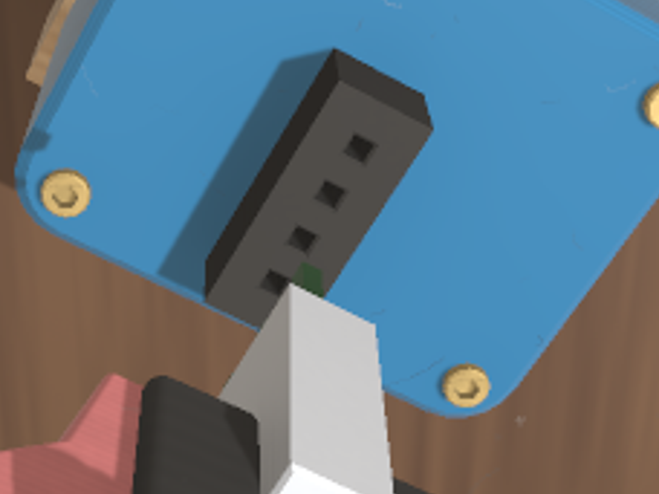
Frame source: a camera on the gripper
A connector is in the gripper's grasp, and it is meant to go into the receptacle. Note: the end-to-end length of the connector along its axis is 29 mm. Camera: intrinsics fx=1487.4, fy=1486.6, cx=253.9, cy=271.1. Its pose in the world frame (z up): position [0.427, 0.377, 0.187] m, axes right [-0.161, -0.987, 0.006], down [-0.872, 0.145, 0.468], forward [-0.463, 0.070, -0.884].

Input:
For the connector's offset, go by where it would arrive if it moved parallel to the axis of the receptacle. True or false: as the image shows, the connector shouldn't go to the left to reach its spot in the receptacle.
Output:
True
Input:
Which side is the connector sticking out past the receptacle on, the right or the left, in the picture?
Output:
left
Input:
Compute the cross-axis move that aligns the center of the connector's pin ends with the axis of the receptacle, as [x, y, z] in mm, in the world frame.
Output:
[-4.5, -5.0, 0.0]
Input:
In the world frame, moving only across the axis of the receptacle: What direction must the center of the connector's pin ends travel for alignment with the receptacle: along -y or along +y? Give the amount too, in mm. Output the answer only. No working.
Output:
-y, 5.0 mm
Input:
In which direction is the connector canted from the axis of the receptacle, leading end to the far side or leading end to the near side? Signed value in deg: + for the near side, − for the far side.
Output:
-1
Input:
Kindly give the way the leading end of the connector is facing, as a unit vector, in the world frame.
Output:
[-0.02, -0.02, -1.00]
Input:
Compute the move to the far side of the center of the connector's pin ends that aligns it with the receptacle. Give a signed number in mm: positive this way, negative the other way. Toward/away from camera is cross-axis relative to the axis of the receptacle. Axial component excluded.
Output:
4.0
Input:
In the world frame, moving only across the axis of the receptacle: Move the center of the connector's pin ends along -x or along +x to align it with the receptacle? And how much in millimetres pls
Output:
-x, 4.5 mm
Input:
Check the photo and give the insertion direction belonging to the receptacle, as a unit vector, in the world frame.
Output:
[0.00, 0.00, -1.00]
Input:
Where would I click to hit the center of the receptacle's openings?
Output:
(315, 218)
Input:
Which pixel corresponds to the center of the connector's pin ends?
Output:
(253, 358)
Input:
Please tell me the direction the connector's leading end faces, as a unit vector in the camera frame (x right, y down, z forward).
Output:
[0.02, -0.45, 0.89]
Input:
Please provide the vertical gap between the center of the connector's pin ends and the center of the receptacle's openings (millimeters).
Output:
30.0 mm
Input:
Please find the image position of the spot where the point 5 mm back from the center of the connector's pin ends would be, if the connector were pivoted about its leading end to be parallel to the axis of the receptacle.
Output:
(254, 397)
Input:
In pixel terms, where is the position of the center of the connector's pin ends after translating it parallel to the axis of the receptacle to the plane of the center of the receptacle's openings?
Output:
(251, 181)
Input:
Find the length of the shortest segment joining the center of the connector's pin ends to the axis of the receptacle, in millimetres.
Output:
6.8 mm
